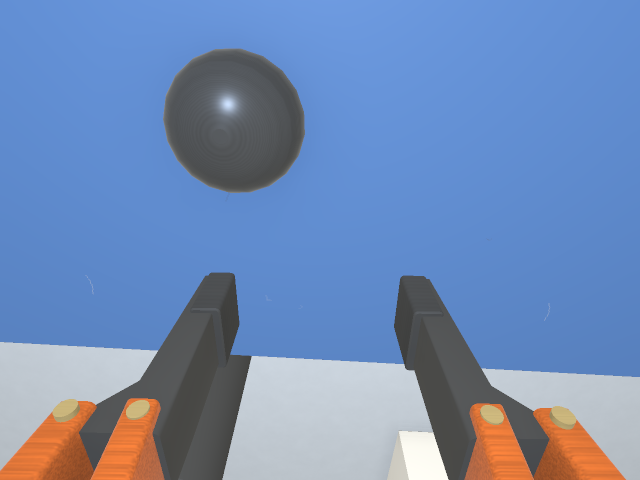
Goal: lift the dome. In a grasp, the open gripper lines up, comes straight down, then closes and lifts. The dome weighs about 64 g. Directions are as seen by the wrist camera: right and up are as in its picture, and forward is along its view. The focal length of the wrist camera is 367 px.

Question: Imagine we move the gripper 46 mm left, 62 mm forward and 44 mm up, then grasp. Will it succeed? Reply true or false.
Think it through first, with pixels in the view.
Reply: Open fingertips: (177, 199) and (287, 201)
Their height above the table: 21 mm
Way in: clear.
The fingers overlap it by 6 mm from their tips.
They meet a corner or a slope.
That's too steep for friction to hold.
Answer: false

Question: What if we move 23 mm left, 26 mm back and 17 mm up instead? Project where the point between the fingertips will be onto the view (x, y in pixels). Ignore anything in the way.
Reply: (240, 259)

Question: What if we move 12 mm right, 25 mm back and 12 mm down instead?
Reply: (355, 354)

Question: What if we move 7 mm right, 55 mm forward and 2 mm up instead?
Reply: (330, 279)

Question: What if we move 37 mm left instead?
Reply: (217, 301)

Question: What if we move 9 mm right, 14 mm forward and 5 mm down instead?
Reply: (338, 307)

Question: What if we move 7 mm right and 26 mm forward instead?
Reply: (334, 291)

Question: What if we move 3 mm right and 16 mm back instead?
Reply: (325, 309)

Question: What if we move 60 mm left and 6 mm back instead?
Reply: (147, 304)
